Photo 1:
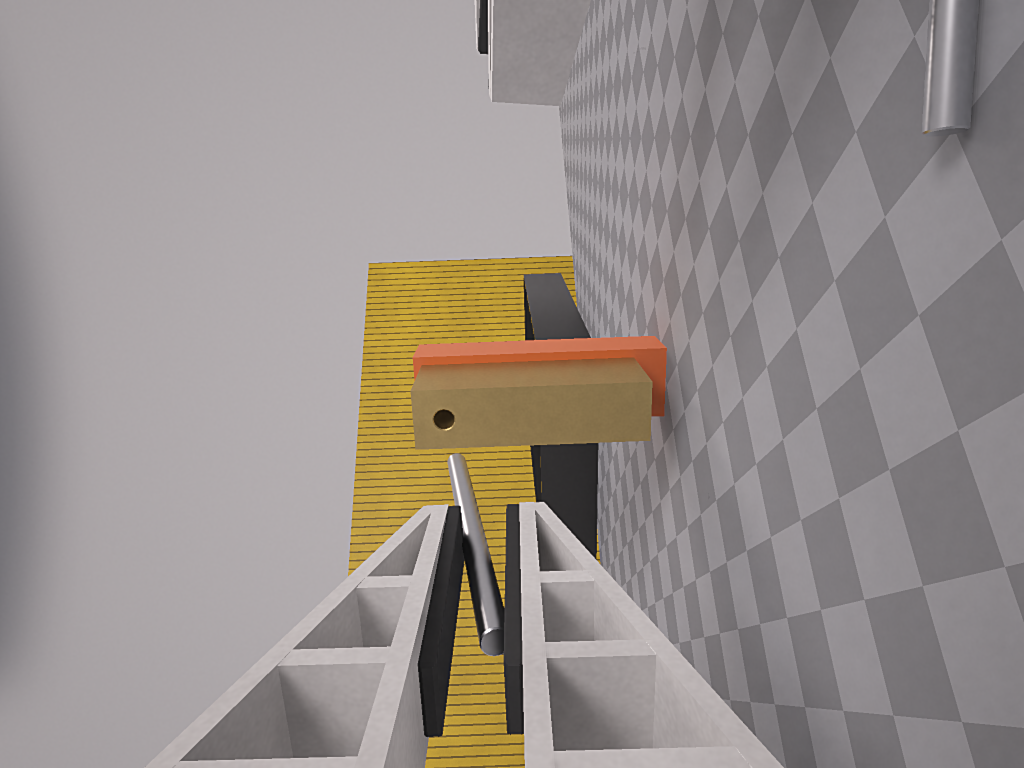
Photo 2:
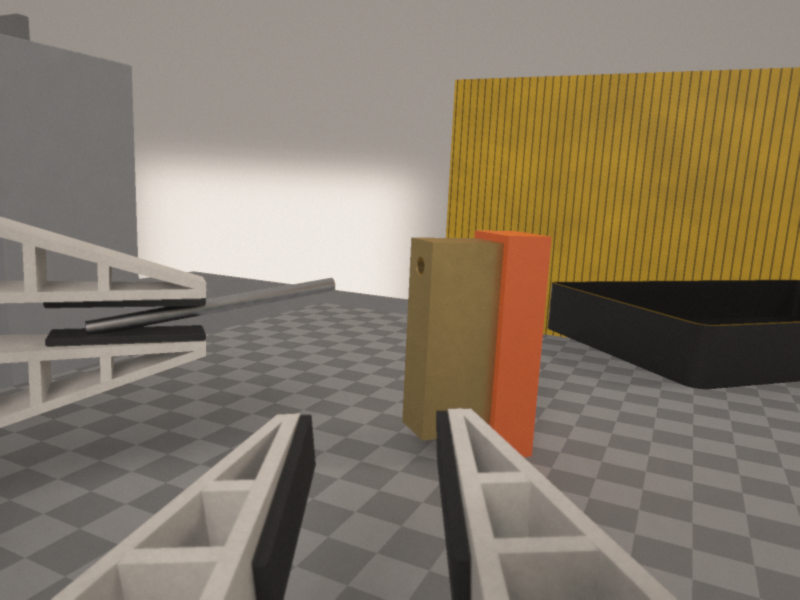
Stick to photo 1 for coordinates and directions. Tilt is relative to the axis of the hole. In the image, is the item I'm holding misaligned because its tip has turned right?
No
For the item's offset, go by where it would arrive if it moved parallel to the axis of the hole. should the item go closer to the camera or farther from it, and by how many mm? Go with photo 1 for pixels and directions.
farther from the camera, 1.7 mm
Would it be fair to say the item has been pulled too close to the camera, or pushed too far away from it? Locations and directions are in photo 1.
pulled
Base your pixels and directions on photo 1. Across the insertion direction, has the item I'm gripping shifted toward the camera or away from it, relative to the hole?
It has shifted toward the camera.
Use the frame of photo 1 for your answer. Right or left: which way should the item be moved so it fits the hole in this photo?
left
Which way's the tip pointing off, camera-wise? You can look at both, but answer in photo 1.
Away from the camera.
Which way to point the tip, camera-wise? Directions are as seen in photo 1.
Toward the camera.
